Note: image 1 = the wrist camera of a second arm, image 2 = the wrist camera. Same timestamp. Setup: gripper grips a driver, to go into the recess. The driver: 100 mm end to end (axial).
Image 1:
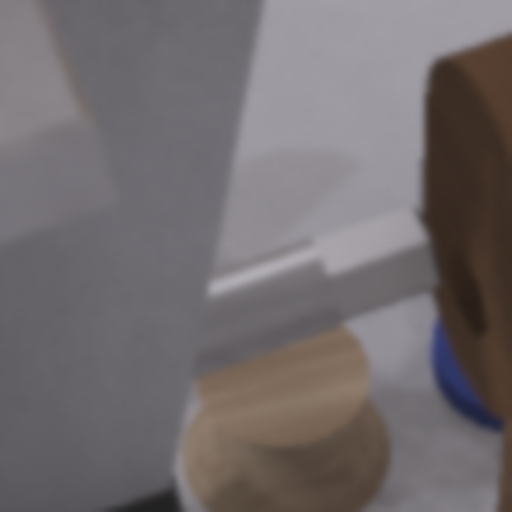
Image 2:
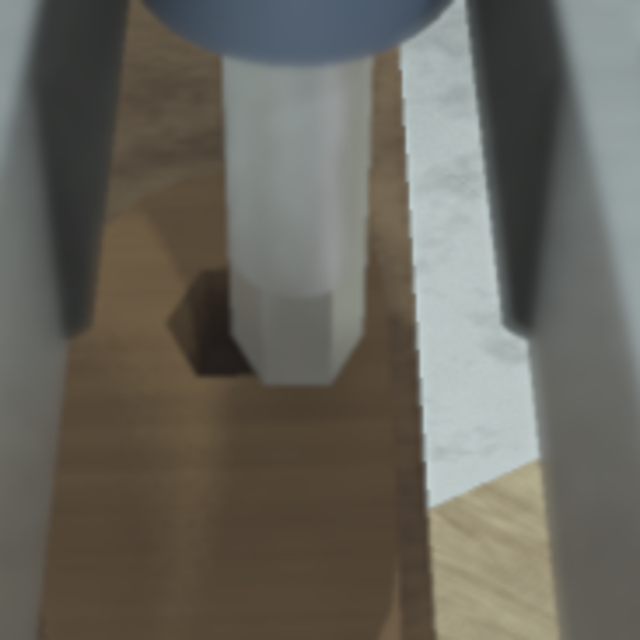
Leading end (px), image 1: (427, 246)
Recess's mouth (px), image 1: (467, 292)
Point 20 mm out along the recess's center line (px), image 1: (262, 364)
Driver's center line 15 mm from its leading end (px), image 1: (271, 301)
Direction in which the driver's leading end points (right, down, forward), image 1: [0.94, -0.34, 0.02]
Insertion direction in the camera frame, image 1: [0.93, -0.34, 0.11]
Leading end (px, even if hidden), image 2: (297, 338)
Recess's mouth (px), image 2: (233, 320)
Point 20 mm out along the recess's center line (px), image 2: (210, 138)
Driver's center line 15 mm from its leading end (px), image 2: (297, 187)
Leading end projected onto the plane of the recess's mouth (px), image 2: (298, 355)
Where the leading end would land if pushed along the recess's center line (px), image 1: (448, 239)
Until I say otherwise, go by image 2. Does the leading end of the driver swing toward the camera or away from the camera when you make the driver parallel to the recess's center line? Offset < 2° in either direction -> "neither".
Away
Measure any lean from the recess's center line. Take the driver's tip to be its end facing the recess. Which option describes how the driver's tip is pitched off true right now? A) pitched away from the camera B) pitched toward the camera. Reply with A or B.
B
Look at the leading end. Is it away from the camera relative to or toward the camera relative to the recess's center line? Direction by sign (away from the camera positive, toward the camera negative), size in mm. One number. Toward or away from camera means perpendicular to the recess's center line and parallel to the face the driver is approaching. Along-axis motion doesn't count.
-3
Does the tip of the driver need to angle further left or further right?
Further right
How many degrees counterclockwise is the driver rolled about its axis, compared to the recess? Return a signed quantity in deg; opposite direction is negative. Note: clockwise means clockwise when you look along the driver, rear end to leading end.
0.0
